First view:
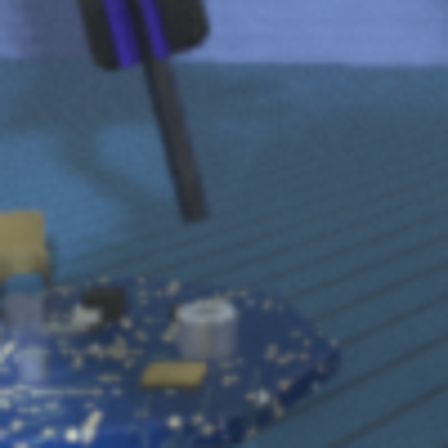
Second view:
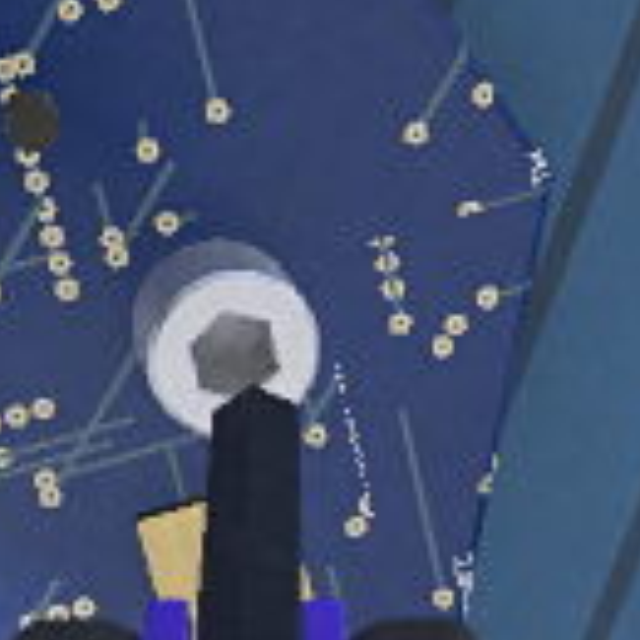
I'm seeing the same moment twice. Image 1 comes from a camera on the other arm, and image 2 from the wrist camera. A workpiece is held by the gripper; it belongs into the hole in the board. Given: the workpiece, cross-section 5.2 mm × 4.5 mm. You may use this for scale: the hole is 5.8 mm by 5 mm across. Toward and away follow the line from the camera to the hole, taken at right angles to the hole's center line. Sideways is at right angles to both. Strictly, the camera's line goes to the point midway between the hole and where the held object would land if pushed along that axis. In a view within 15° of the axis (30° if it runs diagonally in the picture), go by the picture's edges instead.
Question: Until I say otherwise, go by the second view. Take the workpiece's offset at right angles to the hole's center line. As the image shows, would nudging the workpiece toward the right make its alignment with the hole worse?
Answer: No
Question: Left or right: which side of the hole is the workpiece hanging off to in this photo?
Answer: left
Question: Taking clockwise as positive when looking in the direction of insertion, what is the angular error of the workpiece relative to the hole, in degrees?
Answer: 7.6°
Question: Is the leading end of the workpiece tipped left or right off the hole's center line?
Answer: right
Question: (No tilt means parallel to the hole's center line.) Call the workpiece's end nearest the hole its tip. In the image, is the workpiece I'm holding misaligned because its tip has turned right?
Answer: Yes
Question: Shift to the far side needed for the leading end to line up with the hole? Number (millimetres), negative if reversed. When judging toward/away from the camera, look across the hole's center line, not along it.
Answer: 2.1
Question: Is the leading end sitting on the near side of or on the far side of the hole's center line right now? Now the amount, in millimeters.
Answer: near side, 2.1 mm
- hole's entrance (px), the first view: [206, 310]
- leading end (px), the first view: [196, 219]
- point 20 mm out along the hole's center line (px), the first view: [201, 199]
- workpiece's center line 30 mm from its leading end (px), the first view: [153, 49]
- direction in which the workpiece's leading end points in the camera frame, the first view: [0.27, 0.92, 0.27]
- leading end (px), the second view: [257, 426]
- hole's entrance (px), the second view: [235, 357]
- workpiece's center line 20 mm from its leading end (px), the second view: [250, 596]
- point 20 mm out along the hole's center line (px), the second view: [301, 475]
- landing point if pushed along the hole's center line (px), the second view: [208, 335]
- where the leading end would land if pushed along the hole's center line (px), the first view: [200, 307]
